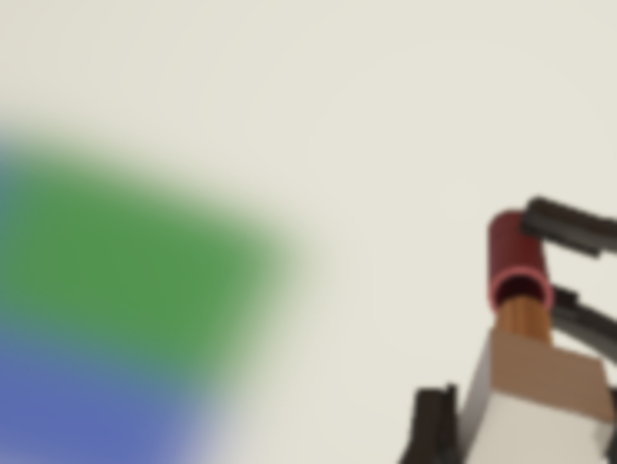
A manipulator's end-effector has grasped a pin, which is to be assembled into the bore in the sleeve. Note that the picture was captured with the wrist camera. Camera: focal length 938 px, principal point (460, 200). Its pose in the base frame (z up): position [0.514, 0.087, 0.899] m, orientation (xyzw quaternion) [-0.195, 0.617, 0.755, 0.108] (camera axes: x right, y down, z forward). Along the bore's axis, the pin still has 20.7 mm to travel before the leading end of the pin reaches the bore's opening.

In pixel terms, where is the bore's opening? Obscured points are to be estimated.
(520, 297)
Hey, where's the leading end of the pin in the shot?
(522, 320)
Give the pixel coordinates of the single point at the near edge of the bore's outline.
(517, 273)
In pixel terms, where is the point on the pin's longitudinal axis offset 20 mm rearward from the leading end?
(526, 372)
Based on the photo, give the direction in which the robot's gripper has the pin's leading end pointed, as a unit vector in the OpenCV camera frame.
[0.02, -0.33, 0.94]
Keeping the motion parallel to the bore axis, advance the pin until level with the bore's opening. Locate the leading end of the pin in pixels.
(517, 275)
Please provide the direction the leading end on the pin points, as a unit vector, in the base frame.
[-0.04, 0.99, -0.15]
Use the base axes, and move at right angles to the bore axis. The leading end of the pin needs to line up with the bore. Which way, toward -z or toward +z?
+z
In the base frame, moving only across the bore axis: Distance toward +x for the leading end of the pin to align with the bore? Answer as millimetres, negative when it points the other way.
-3
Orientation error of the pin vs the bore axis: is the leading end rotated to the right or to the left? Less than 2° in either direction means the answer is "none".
none
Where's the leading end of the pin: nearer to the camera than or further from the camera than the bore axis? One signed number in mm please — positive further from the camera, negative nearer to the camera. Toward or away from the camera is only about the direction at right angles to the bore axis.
-5
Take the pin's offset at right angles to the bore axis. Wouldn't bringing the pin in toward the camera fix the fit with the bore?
No
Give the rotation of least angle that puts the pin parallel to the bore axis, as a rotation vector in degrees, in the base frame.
[-1, 0, -1]
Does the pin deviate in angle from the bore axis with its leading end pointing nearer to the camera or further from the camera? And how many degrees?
1° further
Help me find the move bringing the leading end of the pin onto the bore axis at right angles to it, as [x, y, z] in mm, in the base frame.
[-2.7, 0.6, 4.3]
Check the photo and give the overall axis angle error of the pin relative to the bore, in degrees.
1
